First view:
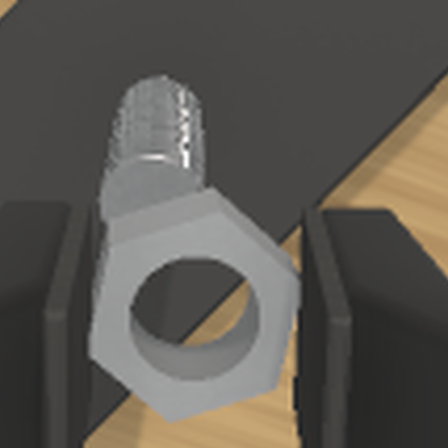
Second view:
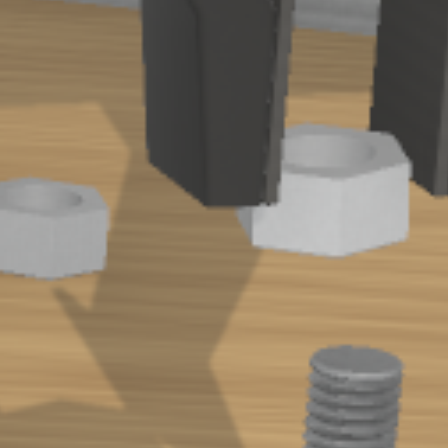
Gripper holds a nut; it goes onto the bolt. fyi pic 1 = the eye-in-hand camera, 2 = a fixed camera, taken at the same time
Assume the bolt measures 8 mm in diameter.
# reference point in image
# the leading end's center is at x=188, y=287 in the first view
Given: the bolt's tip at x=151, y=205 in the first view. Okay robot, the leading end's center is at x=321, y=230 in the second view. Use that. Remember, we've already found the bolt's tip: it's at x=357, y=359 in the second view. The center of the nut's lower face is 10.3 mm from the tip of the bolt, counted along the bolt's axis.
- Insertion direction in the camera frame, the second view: [-0.06, 0.94, 0.35]
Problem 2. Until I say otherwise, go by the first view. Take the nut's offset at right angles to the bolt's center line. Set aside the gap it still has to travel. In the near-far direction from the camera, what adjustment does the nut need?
Move it nearer the camera.
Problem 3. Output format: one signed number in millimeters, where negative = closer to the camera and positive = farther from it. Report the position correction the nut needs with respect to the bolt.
-2.9
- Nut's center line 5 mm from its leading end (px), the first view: x=193, y=310
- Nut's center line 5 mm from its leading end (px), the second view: x=323, y=172
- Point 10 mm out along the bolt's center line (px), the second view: x=367, y=242
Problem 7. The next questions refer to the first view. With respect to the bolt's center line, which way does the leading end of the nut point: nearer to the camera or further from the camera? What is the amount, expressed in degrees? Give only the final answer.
1 degree further
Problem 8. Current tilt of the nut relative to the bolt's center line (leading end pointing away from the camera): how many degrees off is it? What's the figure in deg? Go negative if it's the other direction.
1
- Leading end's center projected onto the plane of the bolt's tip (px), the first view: x=188, y=243
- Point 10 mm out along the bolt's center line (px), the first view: x=147, y=244
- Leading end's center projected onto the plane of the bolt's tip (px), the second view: x=311, y=349
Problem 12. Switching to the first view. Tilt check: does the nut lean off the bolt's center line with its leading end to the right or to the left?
Left
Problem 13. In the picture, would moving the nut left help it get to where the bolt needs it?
Yes
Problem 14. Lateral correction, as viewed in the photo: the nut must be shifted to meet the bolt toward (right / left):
Left
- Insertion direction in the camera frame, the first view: [0.00, -0.28, 0.96]
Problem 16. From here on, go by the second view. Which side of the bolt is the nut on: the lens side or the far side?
the far side
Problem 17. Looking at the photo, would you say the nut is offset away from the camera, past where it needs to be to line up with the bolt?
Yes
